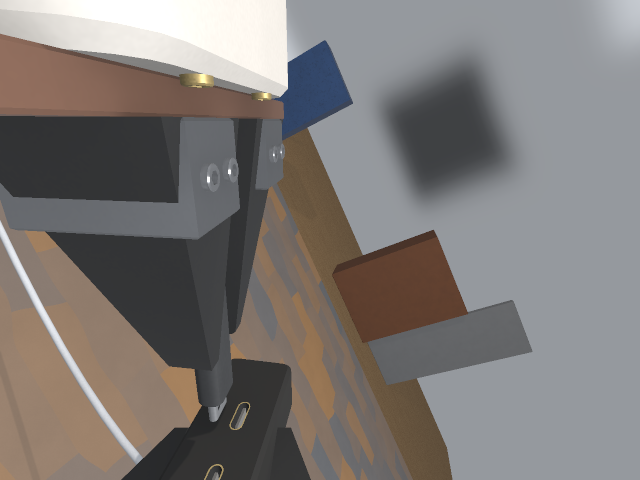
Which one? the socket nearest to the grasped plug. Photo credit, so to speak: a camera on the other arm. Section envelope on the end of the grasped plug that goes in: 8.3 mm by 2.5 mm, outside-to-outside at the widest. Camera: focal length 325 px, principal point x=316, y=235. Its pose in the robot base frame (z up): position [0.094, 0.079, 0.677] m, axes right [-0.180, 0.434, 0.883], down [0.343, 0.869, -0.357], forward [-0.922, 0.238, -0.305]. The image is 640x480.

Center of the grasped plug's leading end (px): x=218, y=410
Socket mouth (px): x=240, y=415
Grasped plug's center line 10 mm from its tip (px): x=215, y=383
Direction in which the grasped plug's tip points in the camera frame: [-0.02, 0.94, 0.33]
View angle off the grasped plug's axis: 44°
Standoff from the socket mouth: 1.1 mm
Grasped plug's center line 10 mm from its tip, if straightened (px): x=214, y=383
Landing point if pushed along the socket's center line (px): x=218, y=413
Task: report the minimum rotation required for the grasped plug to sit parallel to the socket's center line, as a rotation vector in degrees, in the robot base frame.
[1, 1, 1]
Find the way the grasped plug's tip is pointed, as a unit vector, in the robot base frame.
[0.02, 0.89, -0.46]
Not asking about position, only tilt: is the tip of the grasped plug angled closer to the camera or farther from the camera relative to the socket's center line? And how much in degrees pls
Closer, 1°
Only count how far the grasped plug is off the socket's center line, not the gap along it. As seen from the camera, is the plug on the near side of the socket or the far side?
far
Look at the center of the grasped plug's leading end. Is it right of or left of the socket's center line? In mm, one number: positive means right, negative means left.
-5.9
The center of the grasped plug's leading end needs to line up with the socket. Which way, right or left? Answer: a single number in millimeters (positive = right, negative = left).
5.9
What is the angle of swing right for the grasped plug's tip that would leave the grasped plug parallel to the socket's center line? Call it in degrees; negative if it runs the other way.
1
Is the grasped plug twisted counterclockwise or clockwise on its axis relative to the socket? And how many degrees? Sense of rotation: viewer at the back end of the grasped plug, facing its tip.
Counterclockwise, 2°
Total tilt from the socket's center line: 2°
